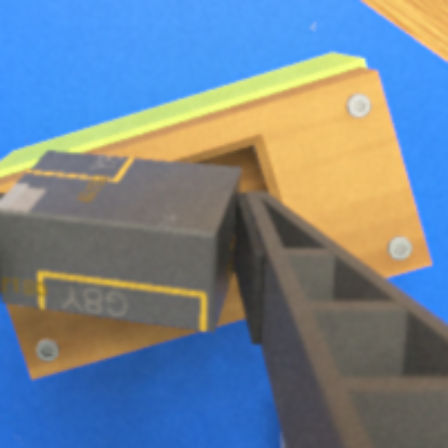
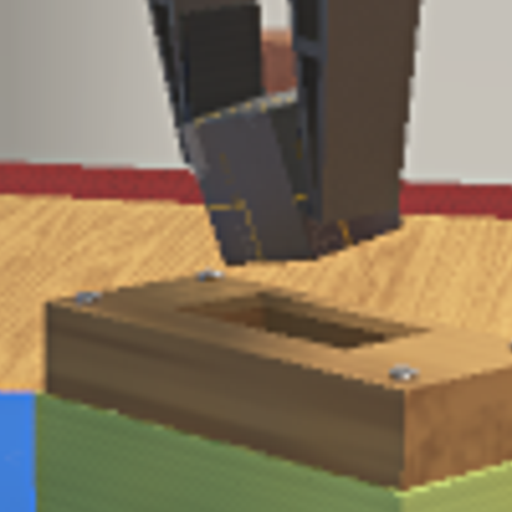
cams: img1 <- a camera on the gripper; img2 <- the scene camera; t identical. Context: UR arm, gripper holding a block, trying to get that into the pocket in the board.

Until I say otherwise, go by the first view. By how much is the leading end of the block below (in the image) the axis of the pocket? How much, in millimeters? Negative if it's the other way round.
-5.4

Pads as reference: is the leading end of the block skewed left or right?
right

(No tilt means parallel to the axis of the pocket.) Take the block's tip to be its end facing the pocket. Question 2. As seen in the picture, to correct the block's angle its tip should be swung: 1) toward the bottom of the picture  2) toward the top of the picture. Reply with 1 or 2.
1

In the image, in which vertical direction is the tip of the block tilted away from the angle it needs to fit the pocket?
Up

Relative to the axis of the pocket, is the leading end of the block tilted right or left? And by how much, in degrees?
12.5° right

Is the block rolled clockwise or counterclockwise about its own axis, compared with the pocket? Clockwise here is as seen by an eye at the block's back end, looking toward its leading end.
clockwise

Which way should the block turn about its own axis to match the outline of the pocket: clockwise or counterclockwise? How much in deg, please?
18.8° counterclockwise
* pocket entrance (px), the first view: (179, 216)
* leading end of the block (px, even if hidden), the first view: (143, 201)
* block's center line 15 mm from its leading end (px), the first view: (121, 238)
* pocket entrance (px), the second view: (302, 319)
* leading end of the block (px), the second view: (312, 248)
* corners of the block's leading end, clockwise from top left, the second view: (228, 266), (309, 236), (400, 229), (315, 260)
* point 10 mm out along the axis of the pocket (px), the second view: (303, 262)
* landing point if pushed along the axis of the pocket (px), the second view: (311, 309)
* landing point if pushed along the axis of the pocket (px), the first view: (145, 190)

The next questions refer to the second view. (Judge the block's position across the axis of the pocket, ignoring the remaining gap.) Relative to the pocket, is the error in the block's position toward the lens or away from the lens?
Away from the lens

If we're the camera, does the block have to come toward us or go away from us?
toward us
